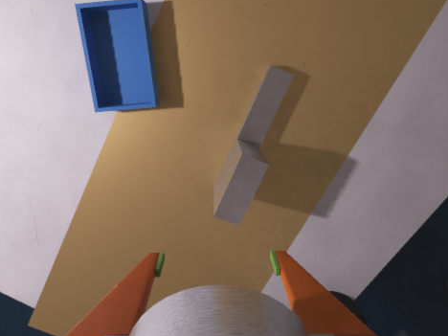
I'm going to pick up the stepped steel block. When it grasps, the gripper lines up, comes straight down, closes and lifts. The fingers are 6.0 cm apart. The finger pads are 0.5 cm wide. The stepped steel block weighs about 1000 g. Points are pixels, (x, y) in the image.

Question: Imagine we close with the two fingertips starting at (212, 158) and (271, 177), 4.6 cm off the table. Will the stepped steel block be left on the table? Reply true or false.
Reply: false
